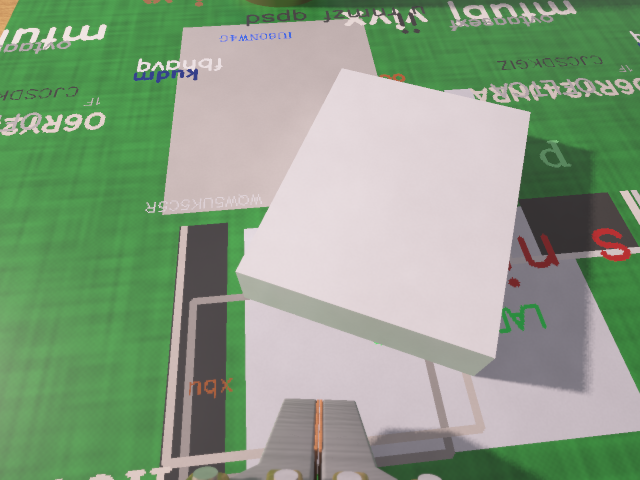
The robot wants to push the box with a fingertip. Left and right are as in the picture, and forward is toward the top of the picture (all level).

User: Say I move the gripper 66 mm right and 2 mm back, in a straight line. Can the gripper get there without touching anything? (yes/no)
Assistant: yes
